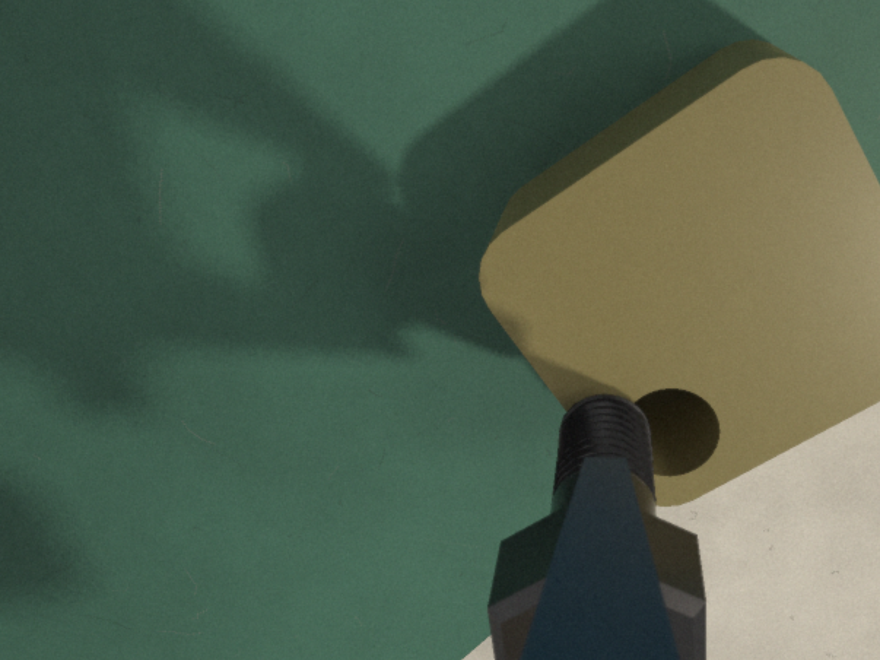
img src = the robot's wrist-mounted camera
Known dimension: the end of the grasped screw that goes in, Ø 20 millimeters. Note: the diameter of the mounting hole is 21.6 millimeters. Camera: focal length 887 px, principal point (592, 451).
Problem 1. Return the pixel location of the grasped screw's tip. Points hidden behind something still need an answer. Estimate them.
(605, 433)
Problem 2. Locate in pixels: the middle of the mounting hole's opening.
(669, 433)
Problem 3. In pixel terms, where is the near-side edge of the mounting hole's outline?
(668, 388)
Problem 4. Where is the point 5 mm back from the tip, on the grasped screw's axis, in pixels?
(605, 444)
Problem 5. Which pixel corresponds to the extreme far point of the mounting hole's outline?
(670, 476)
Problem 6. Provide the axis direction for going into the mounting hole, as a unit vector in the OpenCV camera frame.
[0.03, -0.49, 0.87]
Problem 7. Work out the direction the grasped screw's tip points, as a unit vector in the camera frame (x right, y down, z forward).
[0.03, -0.49, 0.87]
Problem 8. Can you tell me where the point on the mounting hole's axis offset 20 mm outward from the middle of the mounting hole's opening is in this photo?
(675, 481)
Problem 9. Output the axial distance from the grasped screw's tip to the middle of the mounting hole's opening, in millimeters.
1.8
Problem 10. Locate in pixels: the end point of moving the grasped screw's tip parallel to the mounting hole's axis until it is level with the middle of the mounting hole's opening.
(605, 429)
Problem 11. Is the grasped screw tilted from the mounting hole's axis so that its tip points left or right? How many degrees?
0°
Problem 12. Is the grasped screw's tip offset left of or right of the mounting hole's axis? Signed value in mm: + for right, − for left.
-13.9
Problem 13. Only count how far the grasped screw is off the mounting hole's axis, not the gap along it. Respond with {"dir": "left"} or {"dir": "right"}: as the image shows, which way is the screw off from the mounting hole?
{"dir": "left"}
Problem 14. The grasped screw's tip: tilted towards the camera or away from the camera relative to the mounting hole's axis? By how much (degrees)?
0°
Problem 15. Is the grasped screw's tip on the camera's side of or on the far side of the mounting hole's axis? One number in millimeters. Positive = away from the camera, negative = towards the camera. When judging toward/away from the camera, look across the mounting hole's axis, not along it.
-1.7
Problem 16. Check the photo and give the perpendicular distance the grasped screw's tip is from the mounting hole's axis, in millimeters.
14.0
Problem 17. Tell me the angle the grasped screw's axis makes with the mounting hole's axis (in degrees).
0
